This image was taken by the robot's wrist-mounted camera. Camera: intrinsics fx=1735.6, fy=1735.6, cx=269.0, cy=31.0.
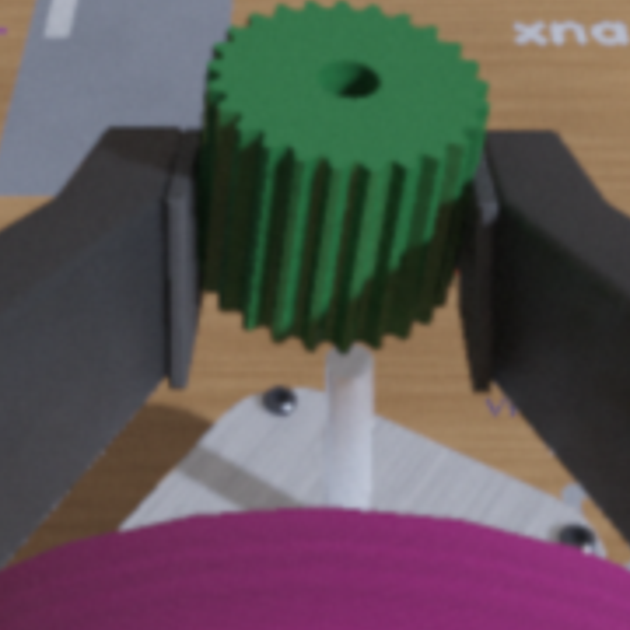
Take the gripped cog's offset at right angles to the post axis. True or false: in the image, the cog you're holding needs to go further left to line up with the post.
False
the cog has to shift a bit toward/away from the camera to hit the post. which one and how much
away, 7.2 mm
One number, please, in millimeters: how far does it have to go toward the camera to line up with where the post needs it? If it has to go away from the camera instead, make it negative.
-7.2 mm
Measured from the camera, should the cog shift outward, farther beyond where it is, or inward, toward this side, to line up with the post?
Outward
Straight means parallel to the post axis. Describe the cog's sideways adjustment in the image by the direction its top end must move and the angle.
Left, 6°
